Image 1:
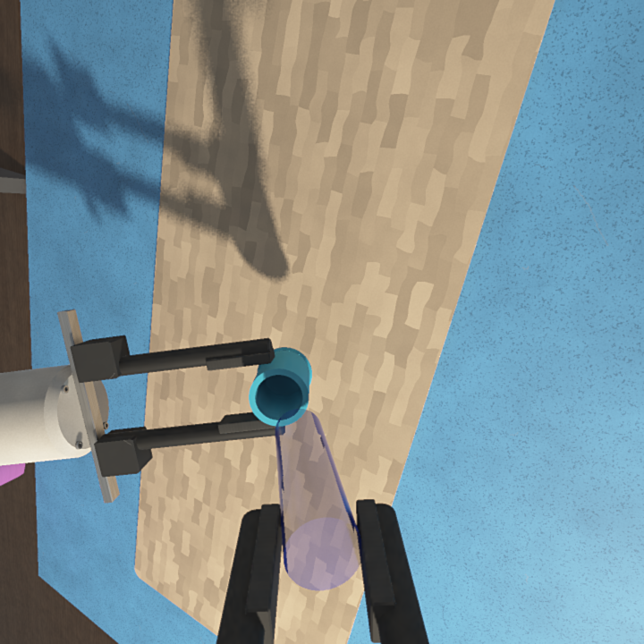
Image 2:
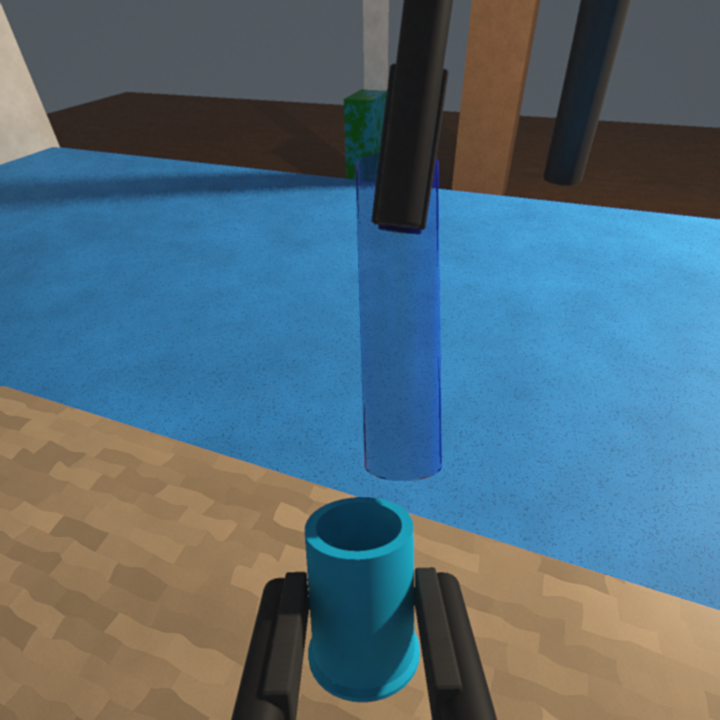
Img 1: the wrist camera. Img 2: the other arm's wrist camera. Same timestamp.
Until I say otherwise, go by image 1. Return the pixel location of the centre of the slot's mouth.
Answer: (278, 397)
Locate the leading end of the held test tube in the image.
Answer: (298, 430)
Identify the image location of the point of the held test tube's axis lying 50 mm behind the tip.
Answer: (308, 482)
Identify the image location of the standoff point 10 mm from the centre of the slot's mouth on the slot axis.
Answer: (277, 404)
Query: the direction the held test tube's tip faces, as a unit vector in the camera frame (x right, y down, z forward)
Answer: [-0.14, -0.15, 0.98]
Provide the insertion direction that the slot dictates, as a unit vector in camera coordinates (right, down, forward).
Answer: [-0.02, -0.16, 0.99]
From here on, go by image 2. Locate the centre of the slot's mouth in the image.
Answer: (358, 524)
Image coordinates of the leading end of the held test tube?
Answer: (402, 468)
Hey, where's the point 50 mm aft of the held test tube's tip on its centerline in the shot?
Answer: (399, 305)
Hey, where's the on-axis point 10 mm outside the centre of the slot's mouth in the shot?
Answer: (357, 493)
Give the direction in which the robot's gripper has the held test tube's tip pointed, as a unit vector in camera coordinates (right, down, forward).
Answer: [0.03, 0.99, 0.10]
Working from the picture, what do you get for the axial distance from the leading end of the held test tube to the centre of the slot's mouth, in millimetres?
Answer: 13.0 mm
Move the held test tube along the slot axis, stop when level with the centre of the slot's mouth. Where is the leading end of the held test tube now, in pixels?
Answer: (403, 506)
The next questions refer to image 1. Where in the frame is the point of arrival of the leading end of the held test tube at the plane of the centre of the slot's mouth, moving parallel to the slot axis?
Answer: (299, 420)
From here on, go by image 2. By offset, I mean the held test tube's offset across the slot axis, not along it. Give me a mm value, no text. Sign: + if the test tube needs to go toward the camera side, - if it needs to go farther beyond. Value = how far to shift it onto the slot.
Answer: 9.4
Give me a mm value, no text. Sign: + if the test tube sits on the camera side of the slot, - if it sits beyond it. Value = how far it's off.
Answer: -9.4
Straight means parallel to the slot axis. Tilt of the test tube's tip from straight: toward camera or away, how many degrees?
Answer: Toward, 7°
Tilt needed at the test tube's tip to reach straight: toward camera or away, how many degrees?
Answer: Away, 7°
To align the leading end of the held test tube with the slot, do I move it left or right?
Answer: left
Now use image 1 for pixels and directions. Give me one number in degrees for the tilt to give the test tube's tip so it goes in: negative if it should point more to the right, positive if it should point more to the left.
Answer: -7°
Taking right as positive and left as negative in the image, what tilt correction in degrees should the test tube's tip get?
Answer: 7°
